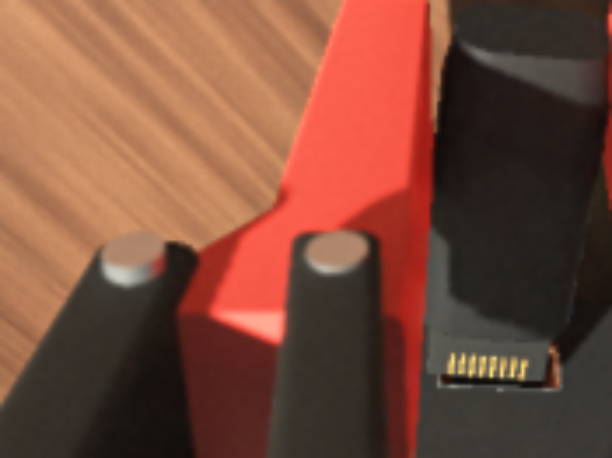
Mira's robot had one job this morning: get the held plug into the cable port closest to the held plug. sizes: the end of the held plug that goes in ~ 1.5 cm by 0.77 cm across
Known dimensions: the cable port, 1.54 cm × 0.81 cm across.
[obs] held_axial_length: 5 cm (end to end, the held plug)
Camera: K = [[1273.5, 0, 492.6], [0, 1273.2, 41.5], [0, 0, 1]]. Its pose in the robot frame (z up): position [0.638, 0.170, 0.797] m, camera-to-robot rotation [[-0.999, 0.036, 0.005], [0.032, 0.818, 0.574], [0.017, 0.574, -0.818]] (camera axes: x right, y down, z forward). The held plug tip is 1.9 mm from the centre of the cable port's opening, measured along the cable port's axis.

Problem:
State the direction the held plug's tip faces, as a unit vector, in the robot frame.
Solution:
[0.14, 0.99, 0.05]

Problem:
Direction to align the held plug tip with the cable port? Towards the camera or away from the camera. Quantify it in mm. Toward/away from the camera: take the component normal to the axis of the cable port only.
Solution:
1 mm away

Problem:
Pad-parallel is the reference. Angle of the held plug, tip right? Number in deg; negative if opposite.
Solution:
-6

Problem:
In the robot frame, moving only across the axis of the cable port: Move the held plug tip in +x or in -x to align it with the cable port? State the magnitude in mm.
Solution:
2 mm -x

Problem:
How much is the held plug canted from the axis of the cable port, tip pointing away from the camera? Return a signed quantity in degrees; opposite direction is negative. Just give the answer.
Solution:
-3

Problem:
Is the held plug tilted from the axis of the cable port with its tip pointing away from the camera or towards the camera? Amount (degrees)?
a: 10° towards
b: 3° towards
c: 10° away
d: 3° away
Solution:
b

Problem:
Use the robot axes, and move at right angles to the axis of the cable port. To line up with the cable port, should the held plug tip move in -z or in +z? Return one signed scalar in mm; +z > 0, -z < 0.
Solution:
-1

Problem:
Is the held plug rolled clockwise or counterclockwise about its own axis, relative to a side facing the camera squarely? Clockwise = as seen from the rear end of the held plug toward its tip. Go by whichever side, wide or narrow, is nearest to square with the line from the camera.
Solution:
Counterclockwise

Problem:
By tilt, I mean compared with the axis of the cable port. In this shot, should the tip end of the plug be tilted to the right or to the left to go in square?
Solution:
It should be tilted to the right.

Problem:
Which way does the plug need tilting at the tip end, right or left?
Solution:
Right
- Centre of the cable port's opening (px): x=499, y=362
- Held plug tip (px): x=485, y=356
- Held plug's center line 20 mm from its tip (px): x=503, y=238
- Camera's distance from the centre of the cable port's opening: 17.2 cm
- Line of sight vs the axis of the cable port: 41°
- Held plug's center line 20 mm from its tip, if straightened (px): x=497, y=244
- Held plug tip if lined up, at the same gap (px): x=500, y=352
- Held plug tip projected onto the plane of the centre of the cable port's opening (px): x=484, y=366
